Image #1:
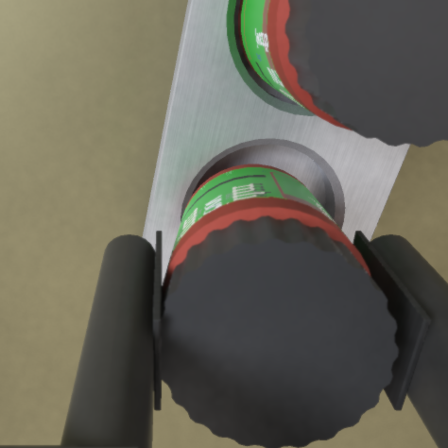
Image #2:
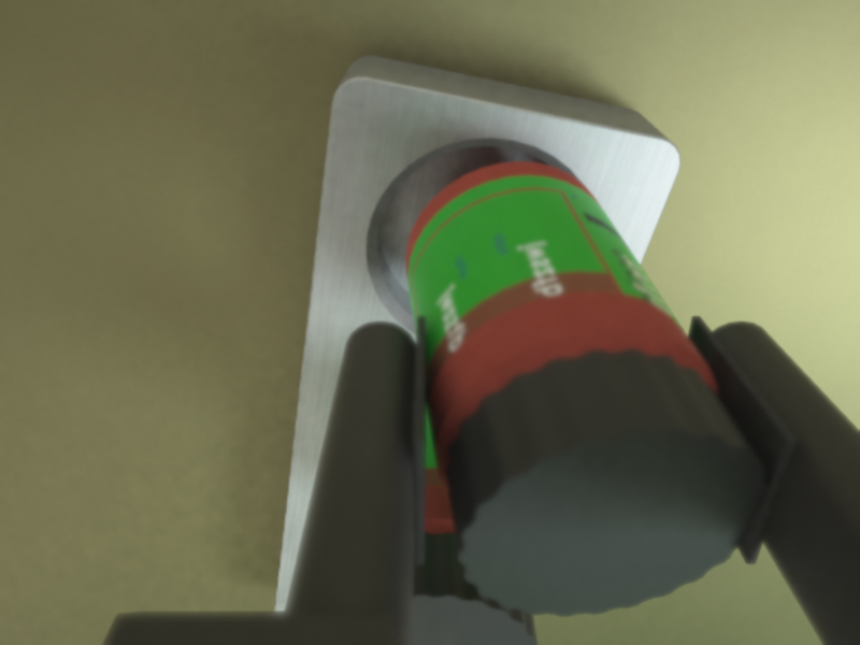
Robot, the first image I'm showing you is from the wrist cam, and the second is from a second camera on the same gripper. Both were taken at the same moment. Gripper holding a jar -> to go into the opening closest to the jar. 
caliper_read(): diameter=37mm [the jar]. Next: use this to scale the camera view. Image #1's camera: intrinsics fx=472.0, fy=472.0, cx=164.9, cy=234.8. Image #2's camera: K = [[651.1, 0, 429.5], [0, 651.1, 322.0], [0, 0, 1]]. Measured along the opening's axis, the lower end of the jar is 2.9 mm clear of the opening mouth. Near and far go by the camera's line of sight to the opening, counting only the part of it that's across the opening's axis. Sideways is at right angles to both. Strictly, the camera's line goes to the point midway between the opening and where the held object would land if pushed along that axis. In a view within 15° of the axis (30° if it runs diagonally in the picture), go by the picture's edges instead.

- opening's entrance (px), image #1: (262, 219)
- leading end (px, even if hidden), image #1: (250, 231)
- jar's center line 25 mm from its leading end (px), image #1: (256, 265)
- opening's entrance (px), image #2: (483, 254)
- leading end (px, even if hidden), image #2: (504, 250)
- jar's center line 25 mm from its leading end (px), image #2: (537, 336)
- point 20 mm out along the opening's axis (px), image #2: (491, 307)
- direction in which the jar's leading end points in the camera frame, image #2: [-0.11, -0.62, 0.78]
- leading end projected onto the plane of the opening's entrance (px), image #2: (502, 244)
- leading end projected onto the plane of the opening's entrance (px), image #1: (248, 227)
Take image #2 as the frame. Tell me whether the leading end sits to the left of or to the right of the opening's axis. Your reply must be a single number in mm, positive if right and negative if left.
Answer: 4.0
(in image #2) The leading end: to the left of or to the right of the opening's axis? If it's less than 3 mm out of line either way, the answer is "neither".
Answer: right
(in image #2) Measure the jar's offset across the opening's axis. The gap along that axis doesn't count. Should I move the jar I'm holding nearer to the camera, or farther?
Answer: I should move it farther.
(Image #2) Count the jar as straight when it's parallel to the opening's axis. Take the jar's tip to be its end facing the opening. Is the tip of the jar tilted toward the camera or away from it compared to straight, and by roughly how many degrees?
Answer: Toward the camera, 8.2°
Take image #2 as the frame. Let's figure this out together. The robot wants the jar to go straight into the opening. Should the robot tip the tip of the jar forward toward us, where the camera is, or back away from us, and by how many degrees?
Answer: Back away from us, 8.2 degrees.
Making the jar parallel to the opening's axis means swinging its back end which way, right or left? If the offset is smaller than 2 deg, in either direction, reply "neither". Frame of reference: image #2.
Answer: left
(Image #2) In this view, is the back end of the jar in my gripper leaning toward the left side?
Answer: No
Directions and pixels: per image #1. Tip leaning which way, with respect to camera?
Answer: Away from the camera.
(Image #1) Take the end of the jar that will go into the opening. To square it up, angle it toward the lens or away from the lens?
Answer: Toward the lens
